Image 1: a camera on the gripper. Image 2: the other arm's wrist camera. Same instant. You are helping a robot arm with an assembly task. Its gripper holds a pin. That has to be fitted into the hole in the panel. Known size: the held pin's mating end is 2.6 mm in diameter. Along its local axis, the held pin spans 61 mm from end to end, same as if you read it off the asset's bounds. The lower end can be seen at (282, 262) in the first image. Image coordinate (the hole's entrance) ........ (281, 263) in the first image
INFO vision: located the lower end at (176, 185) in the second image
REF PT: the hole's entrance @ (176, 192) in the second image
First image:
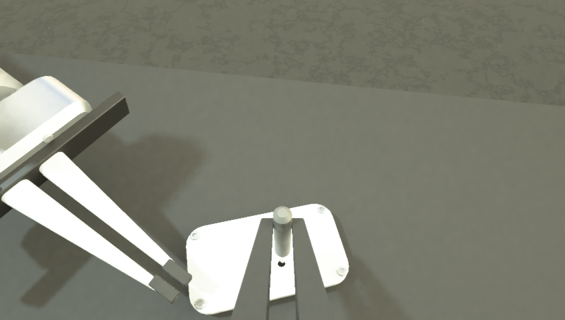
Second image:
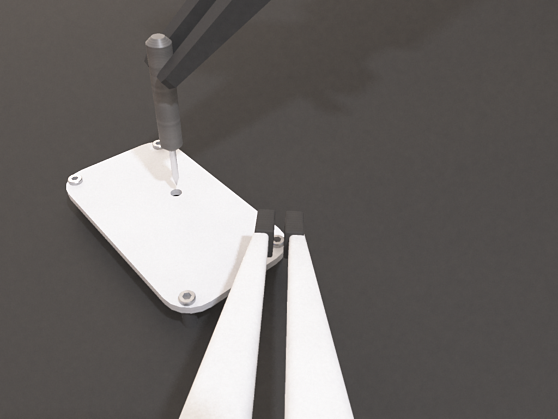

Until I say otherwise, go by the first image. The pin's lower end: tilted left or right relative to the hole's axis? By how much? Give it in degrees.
0°

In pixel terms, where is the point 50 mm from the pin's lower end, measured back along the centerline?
(282, 223)

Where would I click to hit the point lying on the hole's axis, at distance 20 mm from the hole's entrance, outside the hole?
(281, 250)

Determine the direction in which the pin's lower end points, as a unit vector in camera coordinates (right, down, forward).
[0.00, 0.59, 0.81]

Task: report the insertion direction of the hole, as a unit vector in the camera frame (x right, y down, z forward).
[0.00, 0.59, 0.81]

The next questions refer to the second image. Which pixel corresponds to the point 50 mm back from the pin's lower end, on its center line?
(161, 67)

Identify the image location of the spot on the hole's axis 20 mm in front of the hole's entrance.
(170, 151)

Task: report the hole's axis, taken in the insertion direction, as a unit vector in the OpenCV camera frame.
[-0.04, 0.74, 0.67]

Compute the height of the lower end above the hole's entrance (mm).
3.2 mm

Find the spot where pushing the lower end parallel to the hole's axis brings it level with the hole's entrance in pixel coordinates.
(177, 191)

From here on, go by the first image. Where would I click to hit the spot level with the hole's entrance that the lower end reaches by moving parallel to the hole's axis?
(282, 264)

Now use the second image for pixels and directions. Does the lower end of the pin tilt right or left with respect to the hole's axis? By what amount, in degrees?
0°
